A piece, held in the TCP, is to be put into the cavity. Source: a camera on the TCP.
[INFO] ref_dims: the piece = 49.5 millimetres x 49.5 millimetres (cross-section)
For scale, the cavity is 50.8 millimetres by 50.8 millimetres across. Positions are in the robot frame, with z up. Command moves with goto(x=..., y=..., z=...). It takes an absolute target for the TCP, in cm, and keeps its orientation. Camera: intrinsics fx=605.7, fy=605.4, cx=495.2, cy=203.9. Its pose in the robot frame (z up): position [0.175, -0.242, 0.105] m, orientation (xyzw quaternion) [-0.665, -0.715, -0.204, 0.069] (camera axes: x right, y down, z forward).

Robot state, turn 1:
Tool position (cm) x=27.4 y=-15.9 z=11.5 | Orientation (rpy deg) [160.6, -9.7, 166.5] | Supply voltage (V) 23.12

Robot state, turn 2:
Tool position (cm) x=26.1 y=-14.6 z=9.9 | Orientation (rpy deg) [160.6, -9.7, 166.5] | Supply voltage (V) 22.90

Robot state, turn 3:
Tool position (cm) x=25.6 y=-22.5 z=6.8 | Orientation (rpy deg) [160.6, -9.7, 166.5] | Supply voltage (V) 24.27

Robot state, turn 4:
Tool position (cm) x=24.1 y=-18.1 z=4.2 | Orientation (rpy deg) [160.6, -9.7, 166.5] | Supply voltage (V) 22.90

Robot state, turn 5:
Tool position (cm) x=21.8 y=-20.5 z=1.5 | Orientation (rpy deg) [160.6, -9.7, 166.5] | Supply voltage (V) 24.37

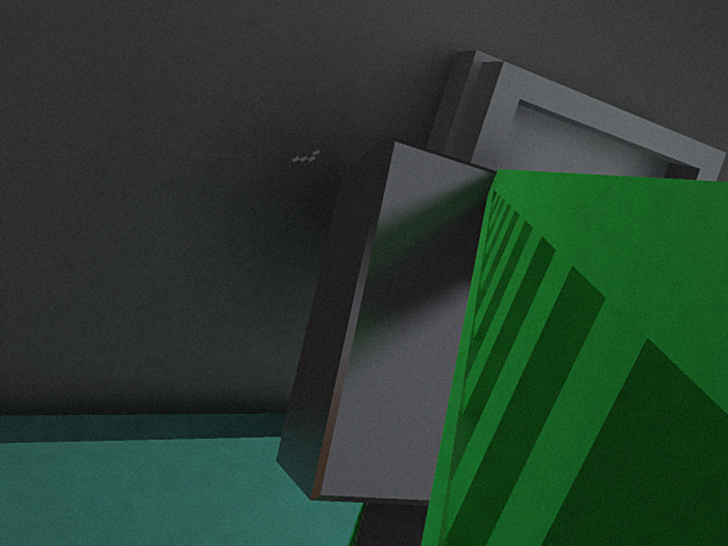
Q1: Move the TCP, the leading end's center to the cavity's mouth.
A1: goto(x=20.4, y=-17.0, z=0.3)

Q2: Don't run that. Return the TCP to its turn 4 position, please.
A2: goto(x=24.1, y=-18.1, z=4.2)

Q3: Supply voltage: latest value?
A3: 24.37 V
